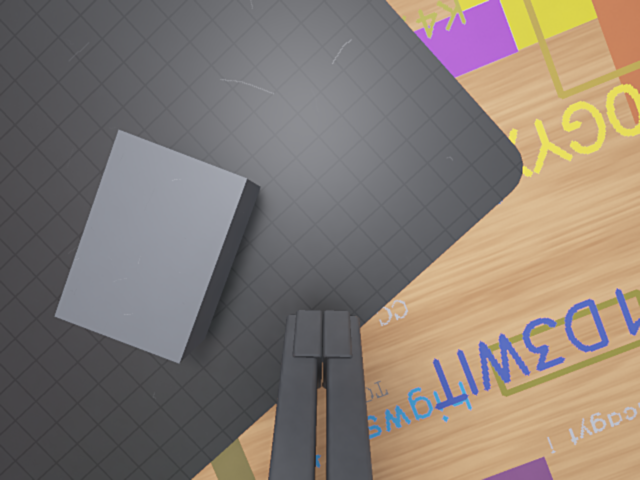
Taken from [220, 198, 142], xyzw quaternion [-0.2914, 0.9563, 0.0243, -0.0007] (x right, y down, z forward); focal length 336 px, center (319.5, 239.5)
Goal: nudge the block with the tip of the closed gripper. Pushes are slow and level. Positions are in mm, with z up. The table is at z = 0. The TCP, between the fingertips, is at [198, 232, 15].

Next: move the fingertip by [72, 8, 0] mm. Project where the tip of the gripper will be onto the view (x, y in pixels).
[155, 240]

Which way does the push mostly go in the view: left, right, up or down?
left

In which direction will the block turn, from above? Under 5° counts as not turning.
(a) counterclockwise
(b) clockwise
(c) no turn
c
